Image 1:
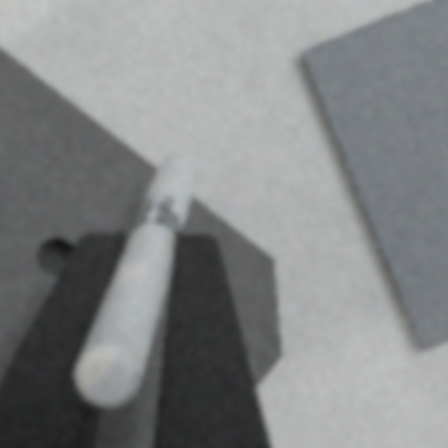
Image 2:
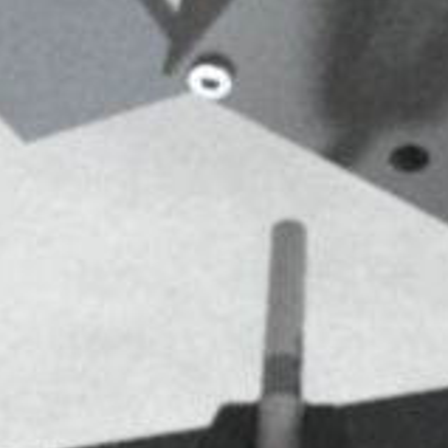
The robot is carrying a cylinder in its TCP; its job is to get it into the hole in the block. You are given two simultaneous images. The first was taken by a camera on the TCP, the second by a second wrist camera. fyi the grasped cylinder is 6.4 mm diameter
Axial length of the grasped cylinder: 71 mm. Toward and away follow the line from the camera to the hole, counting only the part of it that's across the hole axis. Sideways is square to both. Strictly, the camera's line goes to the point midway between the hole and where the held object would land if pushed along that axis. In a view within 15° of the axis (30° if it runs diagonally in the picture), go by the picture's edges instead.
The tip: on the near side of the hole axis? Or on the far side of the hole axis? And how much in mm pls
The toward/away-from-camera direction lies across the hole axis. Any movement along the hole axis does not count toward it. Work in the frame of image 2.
16.4 mm to the far side
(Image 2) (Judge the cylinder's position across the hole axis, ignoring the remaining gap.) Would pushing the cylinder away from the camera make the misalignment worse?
Yes
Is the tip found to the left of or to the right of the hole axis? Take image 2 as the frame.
left
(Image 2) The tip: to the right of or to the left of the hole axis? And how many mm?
19.8 mm left
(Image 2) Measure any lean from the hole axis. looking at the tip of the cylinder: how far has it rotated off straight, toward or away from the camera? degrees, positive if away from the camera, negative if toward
+3°
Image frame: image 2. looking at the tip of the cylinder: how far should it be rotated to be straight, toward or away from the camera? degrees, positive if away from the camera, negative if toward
-3°
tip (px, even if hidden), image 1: (179, 168)
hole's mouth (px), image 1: (57, 257)
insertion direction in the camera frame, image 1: [0.00, -0.07, 1.00]
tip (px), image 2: (289, 227)
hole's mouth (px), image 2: (409, 158)
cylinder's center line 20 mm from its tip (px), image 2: (285, 321)
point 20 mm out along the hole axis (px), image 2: (412, 257)
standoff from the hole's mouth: 2.1 mm
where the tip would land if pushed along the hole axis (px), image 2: (290, 218)
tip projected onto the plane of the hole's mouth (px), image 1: (180, 165)
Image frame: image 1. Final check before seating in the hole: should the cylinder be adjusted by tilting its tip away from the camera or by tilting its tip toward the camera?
It should be adjusted by tilting its tip 4° away from the camera.
